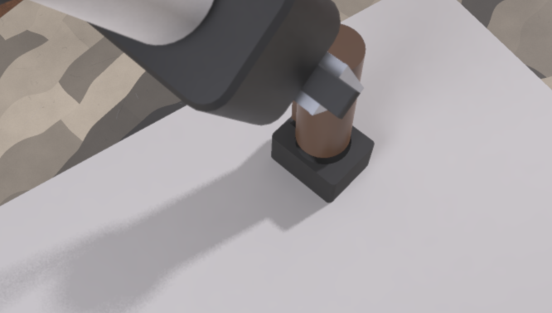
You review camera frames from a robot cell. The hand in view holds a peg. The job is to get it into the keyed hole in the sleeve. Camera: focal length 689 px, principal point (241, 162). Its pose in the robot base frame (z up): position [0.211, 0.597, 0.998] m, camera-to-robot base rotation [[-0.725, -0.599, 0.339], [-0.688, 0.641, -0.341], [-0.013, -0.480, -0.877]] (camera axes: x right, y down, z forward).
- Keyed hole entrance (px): (323, 139)
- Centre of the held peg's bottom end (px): (322, 134)
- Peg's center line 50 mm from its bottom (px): (328, 88)
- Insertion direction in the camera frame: [0.01, 0.48, 0.88]
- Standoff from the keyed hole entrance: 7.1 mm
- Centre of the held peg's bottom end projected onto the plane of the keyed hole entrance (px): (321, 139)
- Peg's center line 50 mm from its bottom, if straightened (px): (330, 90)

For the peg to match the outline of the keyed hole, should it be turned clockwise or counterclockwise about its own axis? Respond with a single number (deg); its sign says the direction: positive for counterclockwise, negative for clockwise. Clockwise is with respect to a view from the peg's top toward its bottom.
1

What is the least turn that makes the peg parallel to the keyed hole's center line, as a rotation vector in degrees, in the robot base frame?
[0, -2, 0]

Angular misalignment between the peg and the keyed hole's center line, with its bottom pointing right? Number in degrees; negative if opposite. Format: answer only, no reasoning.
2

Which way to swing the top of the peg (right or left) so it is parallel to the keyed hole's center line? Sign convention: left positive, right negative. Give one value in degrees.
-2

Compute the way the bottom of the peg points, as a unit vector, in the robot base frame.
[-0.04, 0.00, -1.00]

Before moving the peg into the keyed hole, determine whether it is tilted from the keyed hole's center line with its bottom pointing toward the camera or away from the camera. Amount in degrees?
Toward, 1 degree

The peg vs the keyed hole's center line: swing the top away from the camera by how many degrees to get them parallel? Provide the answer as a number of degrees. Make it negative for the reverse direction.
-1

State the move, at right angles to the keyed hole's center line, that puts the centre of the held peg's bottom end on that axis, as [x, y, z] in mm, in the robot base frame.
[-0.5, -0.7, 0.0]

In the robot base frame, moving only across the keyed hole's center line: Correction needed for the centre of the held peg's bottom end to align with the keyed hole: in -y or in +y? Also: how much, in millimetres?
-y, 0.7 mm
